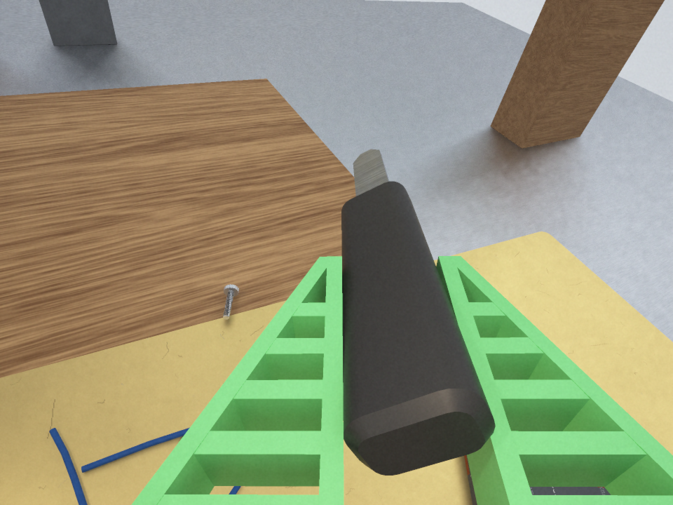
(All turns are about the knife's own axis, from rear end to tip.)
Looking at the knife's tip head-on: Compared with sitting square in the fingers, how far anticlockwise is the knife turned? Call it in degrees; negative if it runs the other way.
-27
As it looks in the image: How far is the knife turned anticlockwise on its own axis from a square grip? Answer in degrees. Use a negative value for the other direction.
27
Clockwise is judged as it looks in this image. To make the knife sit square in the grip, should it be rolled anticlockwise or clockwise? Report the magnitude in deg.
clockwise, 27 degrees
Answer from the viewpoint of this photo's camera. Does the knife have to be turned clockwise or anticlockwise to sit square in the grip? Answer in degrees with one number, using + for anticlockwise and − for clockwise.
-27
